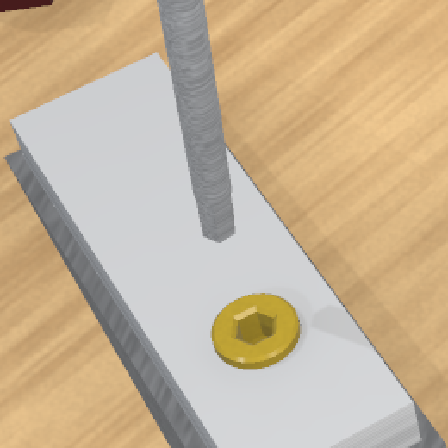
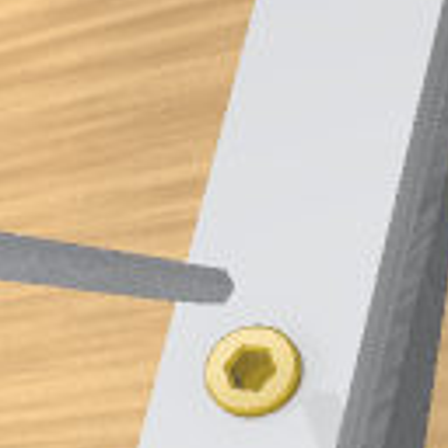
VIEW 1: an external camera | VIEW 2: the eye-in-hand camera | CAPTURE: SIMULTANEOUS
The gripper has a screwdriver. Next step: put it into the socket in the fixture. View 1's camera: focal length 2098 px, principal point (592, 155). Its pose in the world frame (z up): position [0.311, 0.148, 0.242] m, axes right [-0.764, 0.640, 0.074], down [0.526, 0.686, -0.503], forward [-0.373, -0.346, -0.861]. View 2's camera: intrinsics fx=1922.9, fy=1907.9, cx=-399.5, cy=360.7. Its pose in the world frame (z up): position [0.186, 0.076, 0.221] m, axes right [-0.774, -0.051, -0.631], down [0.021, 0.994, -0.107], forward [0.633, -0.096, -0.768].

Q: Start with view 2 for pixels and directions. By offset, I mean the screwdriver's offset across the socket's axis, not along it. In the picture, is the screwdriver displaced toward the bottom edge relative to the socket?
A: No
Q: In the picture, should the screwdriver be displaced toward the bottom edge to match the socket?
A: Yes
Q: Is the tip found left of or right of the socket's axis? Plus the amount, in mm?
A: right, 2 mm
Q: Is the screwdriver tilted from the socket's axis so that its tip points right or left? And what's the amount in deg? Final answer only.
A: right, 8.4 degrees
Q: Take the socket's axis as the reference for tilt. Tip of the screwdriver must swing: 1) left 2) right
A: 1
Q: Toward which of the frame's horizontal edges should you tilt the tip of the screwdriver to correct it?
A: Toward the bottom edge
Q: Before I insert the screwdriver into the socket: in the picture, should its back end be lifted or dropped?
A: Lifted
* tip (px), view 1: (218, 227)
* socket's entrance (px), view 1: (254, 325)
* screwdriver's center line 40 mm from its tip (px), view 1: (189, 56)
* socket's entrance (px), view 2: (249, 367)
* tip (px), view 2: (216, 287)
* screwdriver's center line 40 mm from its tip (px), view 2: (18, 258)
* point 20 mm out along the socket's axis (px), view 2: (183, 296)
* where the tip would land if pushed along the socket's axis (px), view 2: (259, 336)
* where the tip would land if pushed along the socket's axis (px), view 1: (241, 303)
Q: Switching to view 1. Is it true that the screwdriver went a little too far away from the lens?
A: Yes
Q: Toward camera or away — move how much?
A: 4 mm toward the camera.
